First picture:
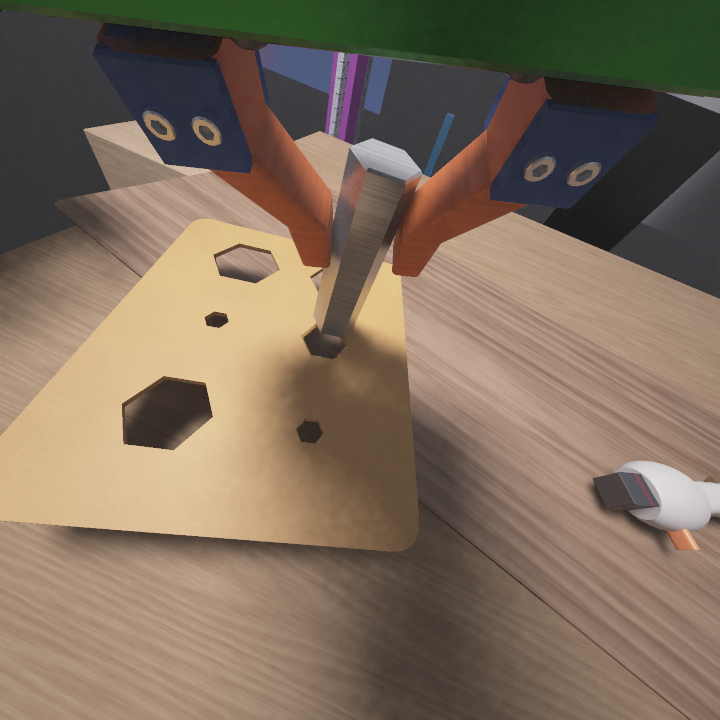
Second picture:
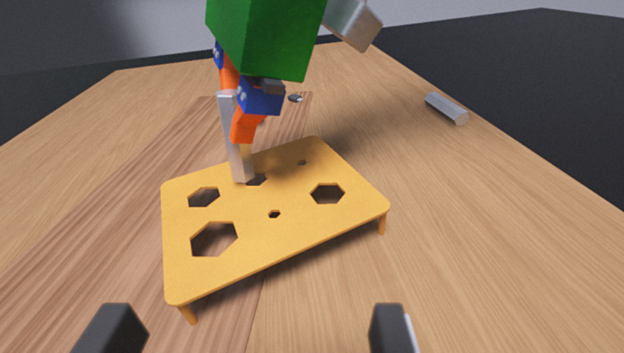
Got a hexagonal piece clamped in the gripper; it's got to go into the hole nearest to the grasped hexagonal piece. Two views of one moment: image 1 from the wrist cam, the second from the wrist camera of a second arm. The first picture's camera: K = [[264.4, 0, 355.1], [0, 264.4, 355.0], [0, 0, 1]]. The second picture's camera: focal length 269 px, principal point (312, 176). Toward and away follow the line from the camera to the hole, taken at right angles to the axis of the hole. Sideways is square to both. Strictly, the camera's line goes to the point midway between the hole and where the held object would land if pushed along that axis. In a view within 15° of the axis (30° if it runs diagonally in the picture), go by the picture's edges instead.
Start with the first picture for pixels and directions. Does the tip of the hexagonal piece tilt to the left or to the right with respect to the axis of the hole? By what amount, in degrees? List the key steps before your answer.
Tip at (333, 321)
50 mm back along its center line: (364, 229)
If it were straight, that would be at (358, 218)
The difference has a component of 8.0 px to the right
At about 3.1 px/mm, that's 8.0 / 3.1 = 2.6 mm
Its top leans asin(2.6 / 50) = 3° that way, so its tip points to the left
Answer: Left, 3 degrees
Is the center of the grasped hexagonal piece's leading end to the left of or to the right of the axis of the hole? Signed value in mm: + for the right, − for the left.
1.8
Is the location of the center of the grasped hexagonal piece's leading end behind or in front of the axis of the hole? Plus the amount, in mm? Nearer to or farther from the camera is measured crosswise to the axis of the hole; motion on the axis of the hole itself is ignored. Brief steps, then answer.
The first picture: tip at (333, 321), hole at (325, 340)
The second picture: tip at (242, 177), hole at (255, 178)
Let g be the gap along the axis, d the offset away from the first picture's camera, and s the offset to the right in the first picture
s ≈ 1.8 mm
In the first picture it looks 9.8 mm out along the axis: 0.64 g + 0.77 d - 0.01 s = 9.8
In the second picture it looks 3.7 mm out along the axis: 0.81 g - 0.04 d + 0.59 s = 3.7
Solving: g = 3.7 mm, d = 9.6 mm
Answer: Behind, 9.6 mm
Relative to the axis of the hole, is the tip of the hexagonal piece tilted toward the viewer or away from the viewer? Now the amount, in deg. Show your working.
If it were straight, the hexagonal piece would be seen about 44° from end-on
It's seen about 38° from end-on
Its top leans 44 - 38 = 6° toward the viewer, so its tip points away from the viewer
Answer: Away, 6 degrees
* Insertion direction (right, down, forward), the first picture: [-0.23, 0.58, 0.78]
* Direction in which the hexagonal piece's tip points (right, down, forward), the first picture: [-0.26, 0.48, 0.84]
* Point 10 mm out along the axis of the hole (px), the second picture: (252, 169)
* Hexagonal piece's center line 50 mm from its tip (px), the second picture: (233, 120)
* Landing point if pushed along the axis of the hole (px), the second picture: (244, 180)
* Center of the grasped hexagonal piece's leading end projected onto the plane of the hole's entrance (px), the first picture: (332, 326)
